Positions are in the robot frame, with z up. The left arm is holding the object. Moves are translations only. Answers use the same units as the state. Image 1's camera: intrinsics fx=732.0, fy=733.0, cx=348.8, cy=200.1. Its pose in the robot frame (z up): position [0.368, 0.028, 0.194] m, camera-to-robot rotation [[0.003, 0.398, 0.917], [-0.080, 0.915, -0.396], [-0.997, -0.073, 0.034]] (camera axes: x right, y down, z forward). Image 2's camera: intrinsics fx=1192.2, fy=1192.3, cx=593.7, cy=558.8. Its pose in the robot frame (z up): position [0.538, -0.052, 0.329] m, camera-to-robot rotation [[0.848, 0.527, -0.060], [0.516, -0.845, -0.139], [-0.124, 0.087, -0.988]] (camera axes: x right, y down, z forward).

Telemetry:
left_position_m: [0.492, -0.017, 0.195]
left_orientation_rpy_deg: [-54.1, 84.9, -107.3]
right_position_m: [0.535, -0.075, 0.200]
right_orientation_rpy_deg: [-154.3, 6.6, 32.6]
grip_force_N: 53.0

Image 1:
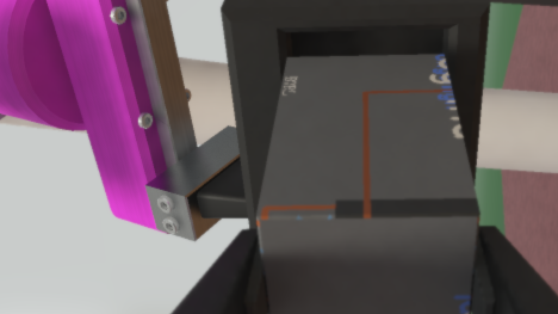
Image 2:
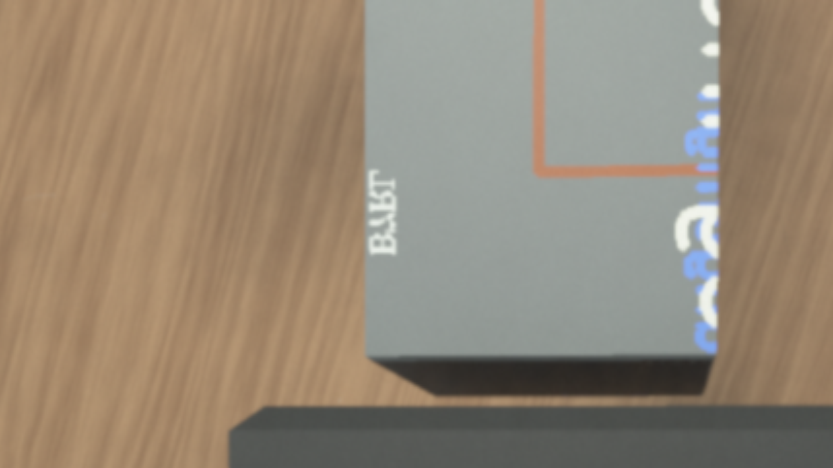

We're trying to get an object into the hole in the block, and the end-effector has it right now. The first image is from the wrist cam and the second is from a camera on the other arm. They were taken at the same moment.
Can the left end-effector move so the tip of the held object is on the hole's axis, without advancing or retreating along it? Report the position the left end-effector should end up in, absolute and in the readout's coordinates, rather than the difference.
[0.491, -0.018, 0.195]
